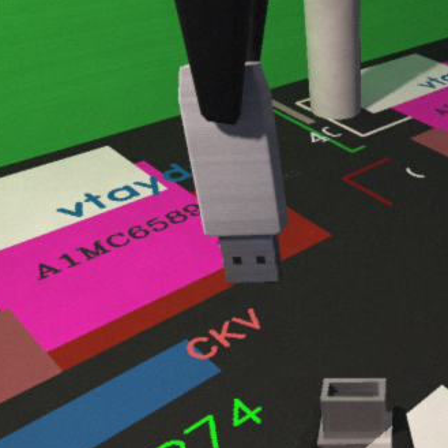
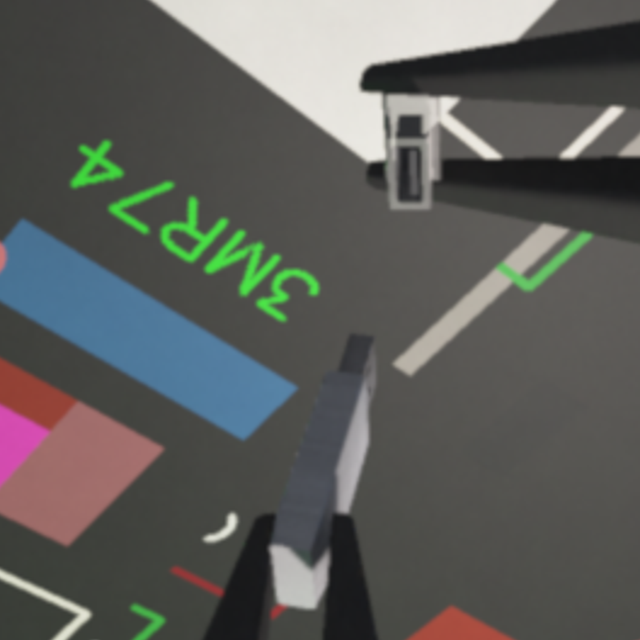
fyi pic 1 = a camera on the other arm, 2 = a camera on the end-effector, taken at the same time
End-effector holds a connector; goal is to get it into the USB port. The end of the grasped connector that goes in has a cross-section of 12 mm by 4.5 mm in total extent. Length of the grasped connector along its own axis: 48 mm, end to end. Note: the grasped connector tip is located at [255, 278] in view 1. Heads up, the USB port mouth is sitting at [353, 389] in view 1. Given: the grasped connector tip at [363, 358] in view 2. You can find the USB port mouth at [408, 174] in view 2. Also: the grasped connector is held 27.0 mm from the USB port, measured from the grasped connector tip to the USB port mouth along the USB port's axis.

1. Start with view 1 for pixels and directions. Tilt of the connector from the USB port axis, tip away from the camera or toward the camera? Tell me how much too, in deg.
9 degrees toward
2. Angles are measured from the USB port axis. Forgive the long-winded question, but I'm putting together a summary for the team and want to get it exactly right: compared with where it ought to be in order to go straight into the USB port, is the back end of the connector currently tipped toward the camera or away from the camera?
Away
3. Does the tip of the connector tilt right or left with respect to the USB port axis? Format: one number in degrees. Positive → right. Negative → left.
+2
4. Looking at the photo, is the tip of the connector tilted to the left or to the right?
To the right.
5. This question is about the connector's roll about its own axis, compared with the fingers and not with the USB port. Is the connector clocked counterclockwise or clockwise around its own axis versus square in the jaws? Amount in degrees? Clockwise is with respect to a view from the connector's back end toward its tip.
1 degree counterclockwise
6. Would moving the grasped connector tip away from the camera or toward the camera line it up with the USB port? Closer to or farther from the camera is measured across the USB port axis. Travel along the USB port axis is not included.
Toward
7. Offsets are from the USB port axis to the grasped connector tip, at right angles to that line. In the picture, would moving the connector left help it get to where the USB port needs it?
No
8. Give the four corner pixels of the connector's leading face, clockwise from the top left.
[232, 275], [283, 273], [279, 282], [226, 283]
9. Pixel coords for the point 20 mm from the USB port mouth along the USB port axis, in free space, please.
[350, 324]
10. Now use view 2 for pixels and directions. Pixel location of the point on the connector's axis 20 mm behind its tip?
[337, 440]
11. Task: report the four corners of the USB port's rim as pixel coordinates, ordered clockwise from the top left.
[393, 145], [420, 145], [423, 202], [397, 203]
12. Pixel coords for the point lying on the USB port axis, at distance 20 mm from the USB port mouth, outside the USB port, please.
[404, 234]
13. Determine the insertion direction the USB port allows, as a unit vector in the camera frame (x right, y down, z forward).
[0.02, -0.60, 0.80]
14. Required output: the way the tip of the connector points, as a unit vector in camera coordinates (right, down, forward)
[0.17, -0.64, 0.75]
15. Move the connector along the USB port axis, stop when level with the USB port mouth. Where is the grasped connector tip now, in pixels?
[373, 270]
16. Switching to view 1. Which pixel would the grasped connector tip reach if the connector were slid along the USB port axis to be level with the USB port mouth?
[268, 367]
